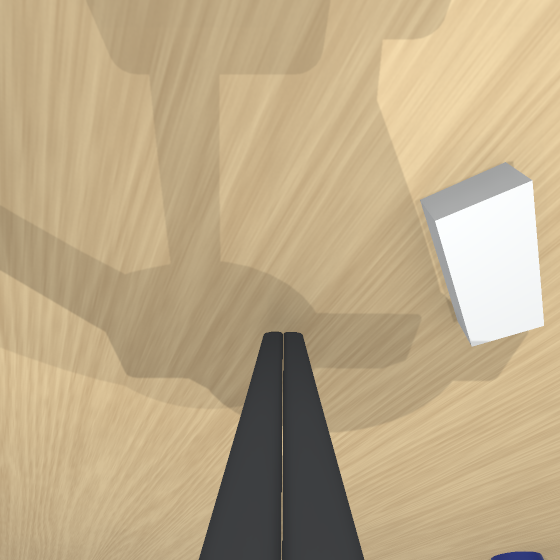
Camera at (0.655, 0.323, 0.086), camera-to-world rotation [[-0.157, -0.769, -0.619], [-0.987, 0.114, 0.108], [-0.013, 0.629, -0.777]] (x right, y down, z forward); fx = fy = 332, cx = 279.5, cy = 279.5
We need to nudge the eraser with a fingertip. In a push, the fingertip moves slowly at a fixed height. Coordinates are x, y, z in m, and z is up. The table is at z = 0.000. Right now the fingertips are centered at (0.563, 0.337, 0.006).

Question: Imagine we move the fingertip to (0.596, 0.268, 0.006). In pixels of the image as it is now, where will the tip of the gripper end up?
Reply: (507, 237)

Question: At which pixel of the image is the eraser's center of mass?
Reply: (486, 267)

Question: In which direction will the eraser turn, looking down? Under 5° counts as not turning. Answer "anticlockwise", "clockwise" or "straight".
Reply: clockwise

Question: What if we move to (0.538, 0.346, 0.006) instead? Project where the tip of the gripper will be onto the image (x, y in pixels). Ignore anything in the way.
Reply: (271, 381)

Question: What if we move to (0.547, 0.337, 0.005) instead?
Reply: (289, 365)
